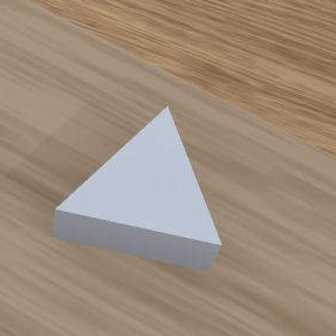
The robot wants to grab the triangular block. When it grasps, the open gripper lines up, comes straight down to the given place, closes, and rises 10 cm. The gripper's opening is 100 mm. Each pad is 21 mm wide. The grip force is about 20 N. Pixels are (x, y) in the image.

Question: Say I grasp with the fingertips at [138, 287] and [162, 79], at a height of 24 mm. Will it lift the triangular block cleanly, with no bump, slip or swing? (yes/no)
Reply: yes
